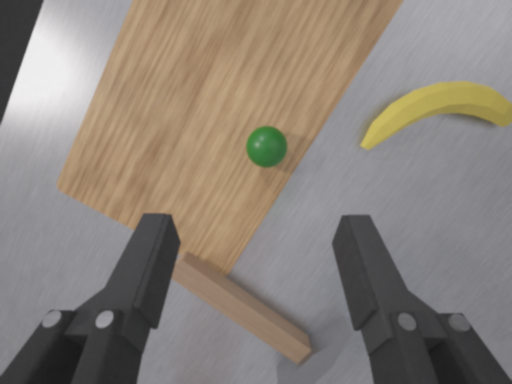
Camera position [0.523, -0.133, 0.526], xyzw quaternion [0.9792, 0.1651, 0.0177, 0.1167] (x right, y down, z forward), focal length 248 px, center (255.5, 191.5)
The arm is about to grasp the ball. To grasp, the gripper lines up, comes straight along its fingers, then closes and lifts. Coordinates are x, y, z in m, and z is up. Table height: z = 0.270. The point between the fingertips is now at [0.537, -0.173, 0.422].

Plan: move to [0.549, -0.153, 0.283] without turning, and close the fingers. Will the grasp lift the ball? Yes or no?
Yes

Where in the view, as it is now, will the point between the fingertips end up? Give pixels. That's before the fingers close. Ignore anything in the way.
[275, 160]

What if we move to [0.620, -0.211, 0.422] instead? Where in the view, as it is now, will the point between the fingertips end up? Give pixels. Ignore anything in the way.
[387, 346]

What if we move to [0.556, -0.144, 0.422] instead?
[321, 181]
